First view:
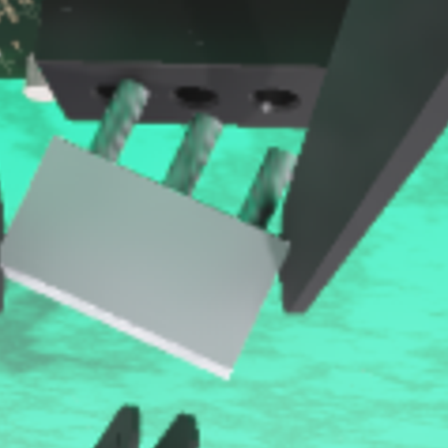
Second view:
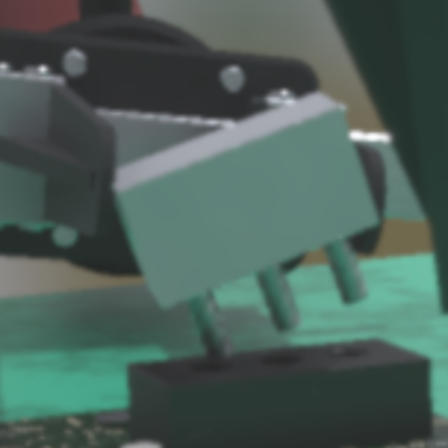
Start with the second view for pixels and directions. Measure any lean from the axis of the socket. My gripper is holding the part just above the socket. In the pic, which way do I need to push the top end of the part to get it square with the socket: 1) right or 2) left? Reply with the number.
1
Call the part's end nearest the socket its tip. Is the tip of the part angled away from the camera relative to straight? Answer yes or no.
yes
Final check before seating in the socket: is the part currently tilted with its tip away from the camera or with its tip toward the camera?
It is tilted with its tip 11.2° away from the camera.
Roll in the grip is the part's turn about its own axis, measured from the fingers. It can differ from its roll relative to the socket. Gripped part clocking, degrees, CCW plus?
+3.4°
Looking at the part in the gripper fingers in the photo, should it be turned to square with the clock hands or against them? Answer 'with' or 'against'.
with
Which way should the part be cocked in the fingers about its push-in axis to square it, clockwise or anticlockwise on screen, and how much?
clockwise, 3.4°
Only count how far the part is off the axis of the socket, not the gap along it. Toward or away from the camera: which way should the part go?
Toward the camera
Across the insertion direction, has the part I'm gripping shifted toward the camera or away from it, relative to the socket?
It has shifted away from the camera.
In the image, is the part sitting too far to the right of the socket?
Yes
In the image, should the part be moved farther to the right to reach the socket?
No
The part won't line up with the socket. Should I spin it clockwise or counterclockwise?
Spin it 9.6° counterclockwise.
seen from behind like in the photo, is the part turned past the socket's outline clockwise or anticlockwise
clockwise
